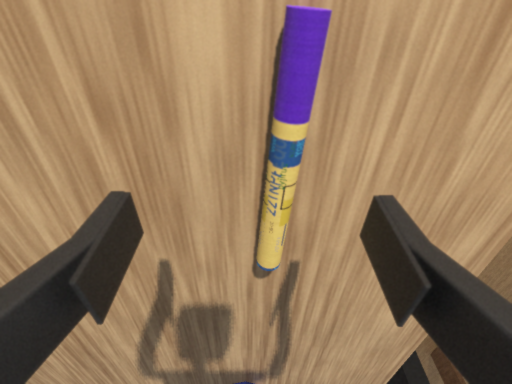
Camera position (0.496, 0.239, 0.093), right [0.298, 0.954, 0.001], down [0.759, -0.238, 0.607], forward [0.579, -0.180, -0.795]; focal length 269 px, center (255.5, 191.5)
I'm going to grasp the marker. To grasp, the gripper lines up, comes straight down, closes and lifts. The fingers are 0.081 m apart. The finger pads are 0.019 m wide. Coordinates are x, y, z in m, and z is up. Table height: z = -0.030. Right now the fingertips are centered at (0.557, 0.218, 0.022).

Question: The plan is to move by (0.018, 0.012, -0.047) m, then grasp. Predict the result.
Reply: It's held firmly, and lifts cleanly.
